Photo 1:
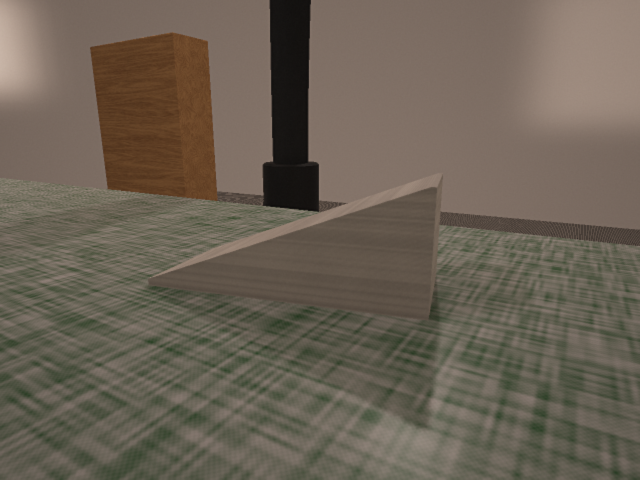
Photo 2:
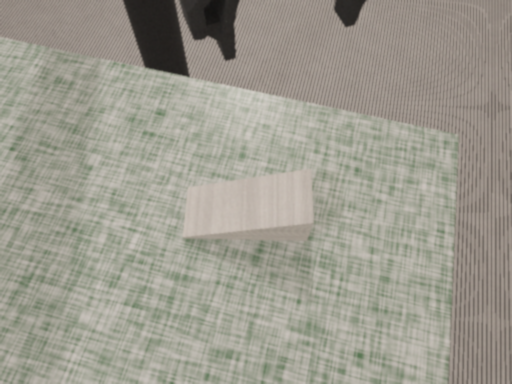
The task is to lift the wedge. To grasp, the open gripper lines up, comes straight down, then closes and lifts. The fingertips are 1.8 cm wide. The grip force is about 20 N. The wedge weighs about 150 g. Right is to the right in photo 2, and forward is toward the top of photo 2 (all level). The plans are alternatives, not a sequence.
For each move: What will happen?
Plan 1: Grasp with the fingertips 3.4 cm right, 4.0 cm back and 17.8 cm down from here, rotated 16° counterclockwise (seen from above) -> A finger hits the wedge on the way in.
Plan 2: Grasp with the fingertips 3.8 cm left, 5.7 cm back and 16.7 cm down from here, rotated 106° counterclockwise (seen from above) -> It slips out of the fingers as they lift.
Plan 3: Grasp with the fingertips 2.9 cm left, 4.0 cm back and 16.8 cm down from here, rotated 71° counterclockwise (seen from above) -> It's held firmly, and lifts cleanly.
